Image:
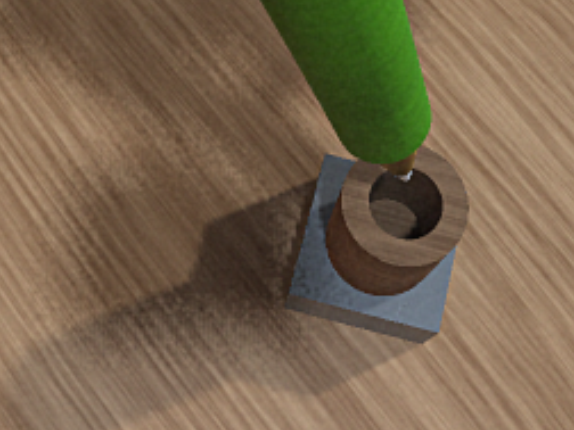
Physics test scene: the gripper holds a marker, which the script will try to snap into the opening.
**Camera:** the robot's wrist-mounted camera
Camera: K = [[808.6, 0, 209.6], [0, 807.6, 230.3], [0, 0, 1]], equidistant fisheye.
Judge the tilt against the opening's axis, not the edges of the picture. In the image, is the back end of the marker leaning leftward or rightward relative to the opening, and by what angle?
Leftward, 18.9°

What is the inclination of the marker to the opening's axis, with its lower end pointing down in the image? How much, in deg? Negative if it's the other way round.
-1.0

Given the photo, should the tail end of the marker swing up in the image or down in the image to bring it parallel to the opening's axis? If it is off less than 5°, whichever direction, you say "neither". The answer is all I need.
neither
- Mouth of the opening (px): (406,202)
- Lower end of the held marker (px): (405,177)
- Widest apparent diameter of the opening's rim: 76 px
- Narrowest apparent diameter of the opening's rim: 70 px
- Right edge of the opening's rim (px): (442,202)
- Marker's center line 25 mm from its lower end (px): (388,132)
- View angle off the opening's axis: 22.5°
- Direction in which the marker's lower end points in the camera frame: [0.34, 0.26, 0.90]
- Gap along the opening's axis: 0.0163 m
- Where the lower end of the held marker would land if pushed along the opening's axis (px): (390,202)
